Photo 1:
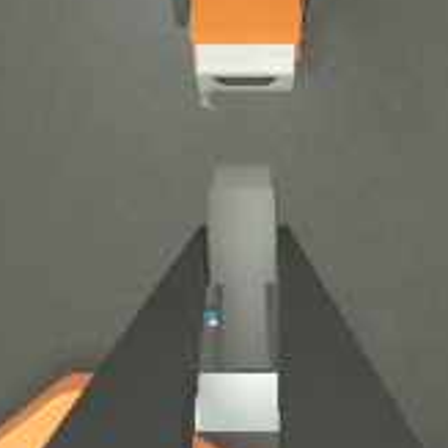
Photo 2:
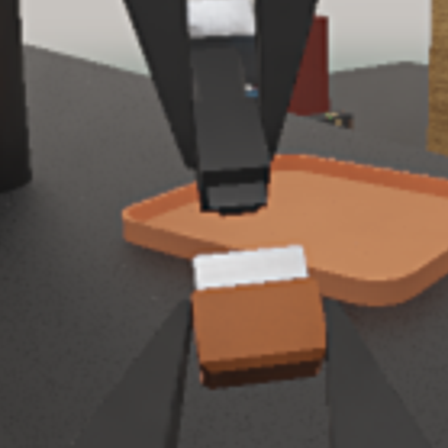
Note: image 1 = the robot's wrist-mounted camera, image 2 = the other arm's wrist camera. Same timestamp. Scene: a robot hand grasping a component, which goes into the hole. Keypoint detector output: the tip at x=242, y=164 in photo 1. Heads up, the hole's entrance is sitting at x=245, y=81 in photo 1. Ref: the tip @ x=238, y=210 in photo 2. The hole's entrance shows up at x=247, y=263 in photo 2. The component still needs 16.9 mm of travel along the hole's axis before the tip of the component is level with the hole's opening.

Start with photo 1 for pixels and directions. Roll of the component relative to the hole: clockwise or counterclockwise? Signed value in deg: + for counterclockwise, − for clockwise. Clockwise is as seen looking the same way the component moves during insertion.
2
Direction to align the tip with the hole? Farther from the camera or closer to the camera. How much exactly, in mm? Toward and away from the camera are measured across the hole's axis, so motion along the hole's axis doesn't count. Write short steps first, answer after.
Photo 1: tip at x=242, y=164, hole at x=245, y=81
Photo 2: tip at x=238, y=210, hole at x=247, y=263
Let g be the gap along the axis, d the offset away from photo 1's camera, and s the offset to the right in photo 1
s ≈ -0.6 mm
In photo 1 it looks 18.9 mm out along the axis: 0.94 g + 0.33 d = 18.9
In photo 2 it looks 11.9 mm out along the axis: 0.92 g - 0.4 d + 0.03 s = 11.9
Solving: g = 16.9 mm, d = 9.1 mm
Final answer: closer, 9.1 mm
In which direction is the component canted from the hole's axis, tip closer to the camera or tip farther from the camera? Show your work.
If it were straight, the component would be seen about 76° from end-on
It's seen about 86° from end-on
Its tail end leans 86 - 76 = 10° farther from the camera, so its tip points closer to the camera
Final answer: closer
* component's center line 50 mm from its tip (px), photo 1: x=247, y=381
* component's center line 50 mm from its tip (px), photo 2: x=211, y=53
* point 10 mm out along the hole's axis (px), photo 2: x=240, y=220
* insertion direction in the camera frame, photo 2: [0.17, 0.86, -0.48]
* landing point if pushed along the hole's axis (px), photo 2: x=249, y=280
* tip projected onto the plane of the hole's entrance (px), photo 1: x=242, y=94
